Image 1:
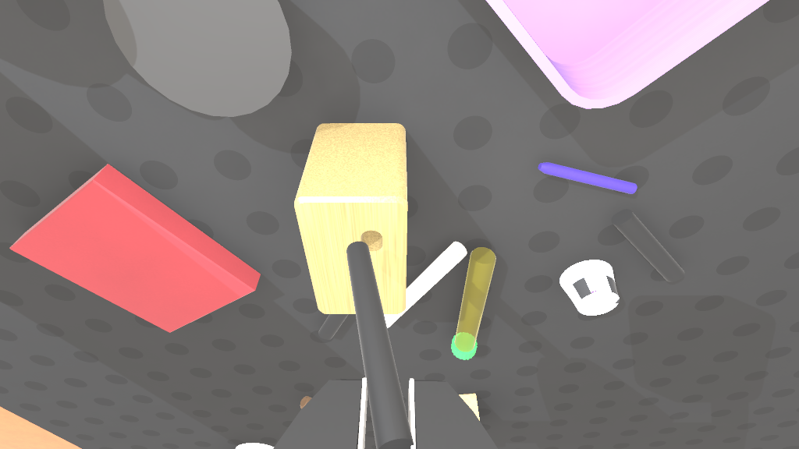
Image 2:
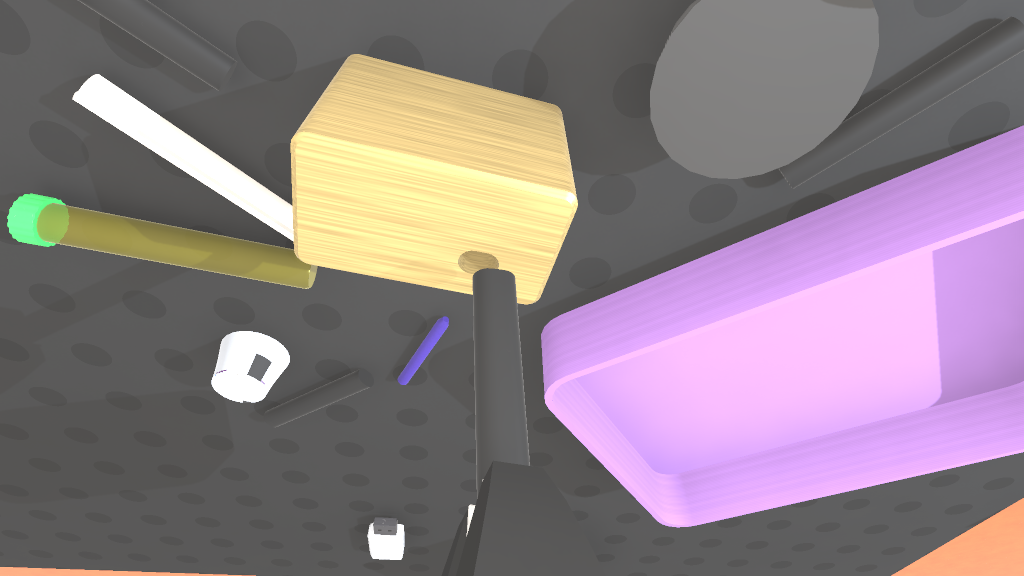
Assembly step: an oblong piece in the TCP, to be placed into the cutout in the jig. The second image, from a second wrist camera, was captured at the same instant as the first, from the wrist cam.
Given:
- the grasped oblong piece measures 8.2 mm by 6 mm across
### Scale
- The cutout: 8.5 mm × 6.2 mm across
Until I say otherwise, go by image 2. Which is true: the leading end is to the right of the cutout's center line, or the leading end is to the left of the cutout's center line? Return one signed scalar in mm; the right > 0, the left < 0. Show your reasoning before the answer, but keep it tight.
Leading end at (493, 278), cutout at (478, 263)
Gap along the axis ≈ 7.3 mm
Pushed straight in, it lands at (494, 254)
Its miss has a component of 15.7 px to the right
Scale that way ≈ 4.93 px/mm
Offset = 15.7 / 4.93 = 3.2 mm
Answer: +3.2
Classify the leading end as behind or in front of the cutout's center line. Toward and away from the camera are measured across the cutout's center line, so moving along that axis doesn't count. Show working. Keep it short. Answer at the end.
Image 2: leading end at (493, 278), cutout at (478, 263)
Image 1: leading end at (357, 253), cutout at (371, 241)
Let g be the gap along the axis, d the offset away from image 2's camera, and s the offset to the right in image 2
s ≈ 3.2 mm
In image 2 it looks 2.6 mm out along the axis: 0.64 g + 0.77 d - 0.02 s = 2.6
In image 1 it looks 3.5 mm out along the axis: 0.71 g - 0.19 d - 0.68 s = 3.5
Solving: g = 7.3 mm, d = -2.6 mm
Answer: In front
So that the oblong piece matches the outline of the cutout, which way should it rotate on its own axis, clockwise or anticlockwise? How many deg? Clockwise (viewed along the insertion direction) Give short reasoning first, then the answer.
Across its leading end, its midline runs from (473, 275) to (514, 280)
Matched to the cutout, that would run from (473, 276) to (514, 280)
So it's rolled about 2° clockwise
Answer: 2° anticlockwise
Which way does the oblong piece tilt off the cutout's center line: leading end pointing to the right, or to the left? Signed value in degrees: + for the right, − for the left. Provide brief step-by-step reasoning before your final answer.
Leading end at (493, 278)
30 mm back along its center line: (501, 432)
If it were straight, that would be at (488, 413)
The difference has a component of 14.8 px to the right
At about 6.55 px/mm, that's 14.8 / 6.55 = 2.3 mm
Its tail end leans asin(2.3 / 30) = 4° that way, so its leading end points to the left
Answer: -4
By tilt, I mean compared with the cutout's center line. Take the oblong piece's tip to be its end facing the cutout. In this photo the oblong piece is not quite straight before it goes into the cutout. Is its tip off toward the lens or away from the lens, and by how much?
Toward the lens, 13°
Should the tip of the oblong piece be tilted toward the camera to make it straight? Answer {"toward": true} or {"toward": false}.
{"toward": false}
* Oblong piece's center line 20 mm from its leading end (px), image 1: (368, 309)
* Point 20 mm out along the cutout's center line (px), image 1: (367, 298)
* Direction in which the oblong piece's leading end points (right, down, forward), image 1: [-0.20, -0.57, 0.80]
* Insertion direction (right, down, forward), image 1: [0.00, -0.67, 0.74]
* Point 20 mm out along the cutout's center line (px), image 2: (473, 336)
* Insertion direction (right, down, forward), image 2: [0.00, -0.67, 0.74]
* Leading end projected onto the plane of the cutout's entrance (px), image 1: (359, 234)
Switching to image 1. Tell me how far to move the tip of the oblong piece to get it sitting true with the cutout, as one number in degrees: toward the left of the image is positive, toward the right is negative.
-11°
